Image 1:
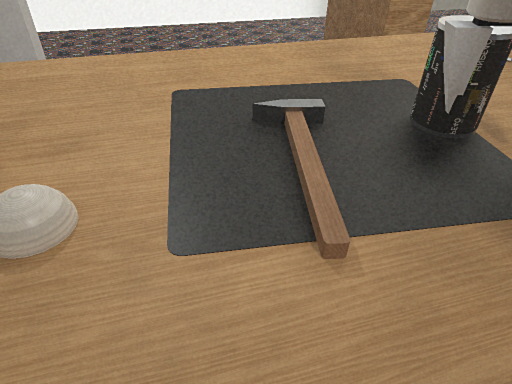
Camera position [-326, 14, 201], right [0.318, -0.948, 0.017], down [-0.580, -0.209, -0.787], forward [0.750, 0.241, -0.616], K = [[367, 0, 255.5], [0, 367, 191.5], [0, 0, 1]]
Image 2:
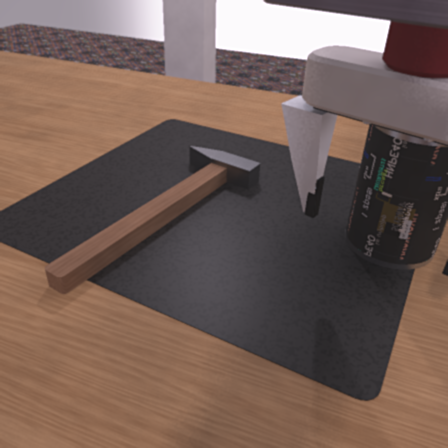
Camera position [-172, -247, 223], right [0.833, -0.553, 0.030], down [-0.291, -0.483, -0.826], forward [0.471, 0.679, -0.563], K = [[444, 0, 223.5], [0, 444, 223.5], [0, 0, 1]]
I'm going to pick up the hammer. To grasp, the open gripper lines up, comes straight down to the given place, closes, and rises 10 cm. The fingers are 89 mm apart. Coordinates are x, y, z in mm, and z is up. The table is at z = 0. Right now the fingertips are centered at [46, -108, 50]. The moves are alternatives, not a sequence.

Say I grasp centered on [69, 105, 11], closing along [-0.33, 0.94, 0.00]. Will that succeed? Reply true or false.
false

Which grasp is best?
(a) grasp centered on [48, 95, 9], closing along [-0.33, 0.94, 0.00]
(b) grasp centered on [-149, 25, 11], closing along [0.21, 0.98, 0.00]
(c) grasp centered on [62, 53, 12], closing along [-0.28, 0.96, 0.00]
(a)

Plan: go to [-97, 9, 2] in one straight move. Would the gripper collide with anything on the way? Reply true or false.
true

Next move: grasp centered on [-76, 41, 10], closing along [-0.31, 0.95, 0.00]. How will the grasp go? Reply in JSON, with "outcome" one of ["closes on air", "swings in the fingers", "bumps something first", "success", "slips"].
{"outcome": "swings in the fingers"}
